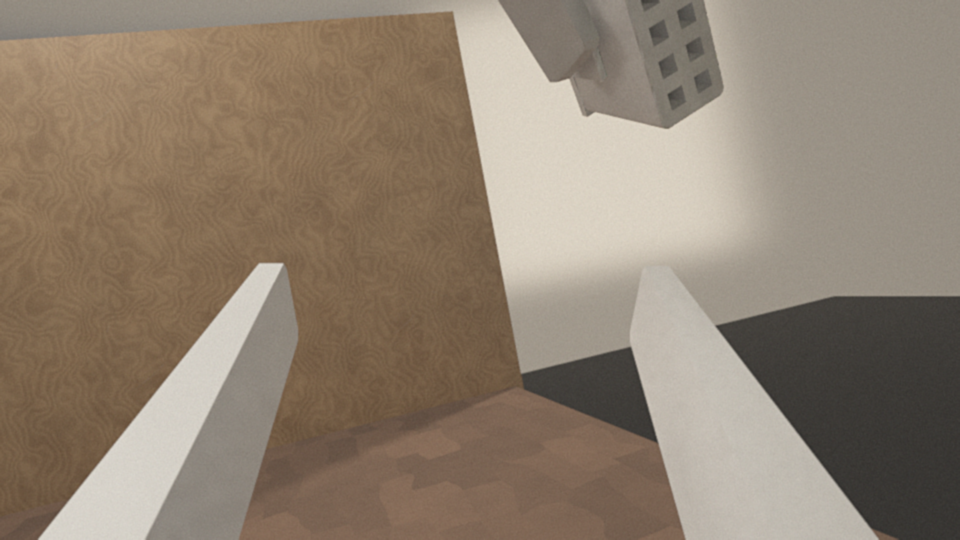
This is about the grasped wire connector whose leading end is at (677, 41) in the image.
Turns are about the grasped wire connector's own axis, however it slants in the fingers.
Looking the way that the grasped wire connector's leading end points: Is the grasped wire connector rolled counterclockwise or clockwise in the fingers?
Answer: Clockwise

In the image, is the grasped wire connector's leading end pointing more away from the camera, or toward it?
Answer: Toward

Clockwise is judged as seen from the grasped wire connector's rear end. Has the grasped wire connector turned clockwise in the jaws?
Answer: Yes

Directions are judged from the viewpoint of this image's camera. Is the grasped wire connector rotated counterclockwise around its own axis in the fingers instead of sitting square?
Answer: Yes

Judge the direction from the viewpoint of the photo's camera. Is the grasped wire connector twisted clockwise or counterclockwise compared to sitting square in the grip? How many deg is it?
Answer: 14° counterclockwise
